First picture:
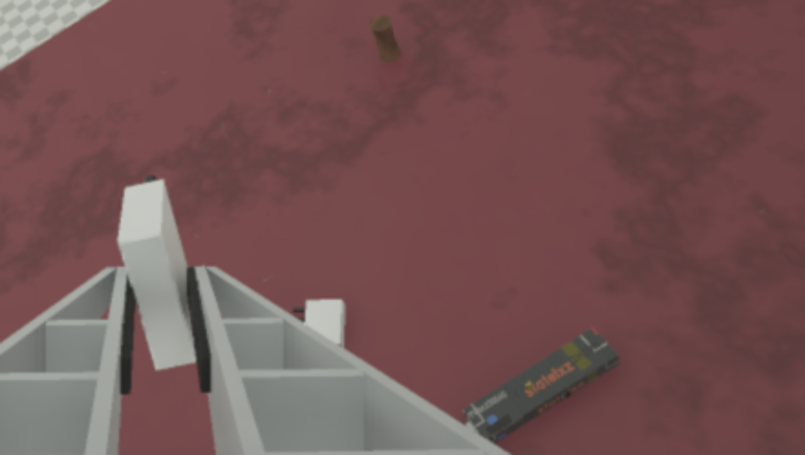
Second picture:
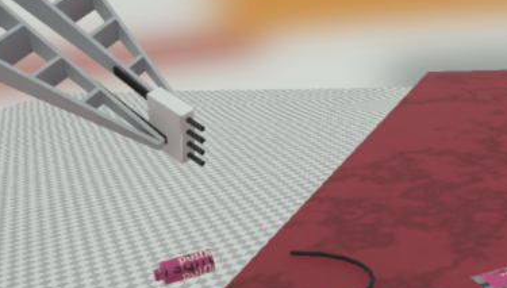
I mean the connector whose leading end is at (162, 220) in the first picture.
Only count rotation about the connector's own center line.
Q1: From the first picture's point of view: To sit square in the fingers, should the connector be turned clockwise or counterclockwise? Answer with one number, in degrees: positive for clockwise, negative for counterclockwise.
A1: 15
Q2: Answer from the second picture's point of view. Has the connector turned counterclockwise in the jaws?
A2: no
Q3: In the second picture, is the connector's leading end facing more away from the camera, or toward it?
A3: toward
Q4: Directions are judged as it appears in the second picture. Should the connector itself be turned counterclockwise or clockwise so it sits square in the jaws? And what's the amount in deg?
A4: counterclockwise, 15°
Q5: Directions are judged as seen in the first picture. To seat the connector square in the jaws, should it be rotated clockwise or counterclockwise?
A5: clockwise
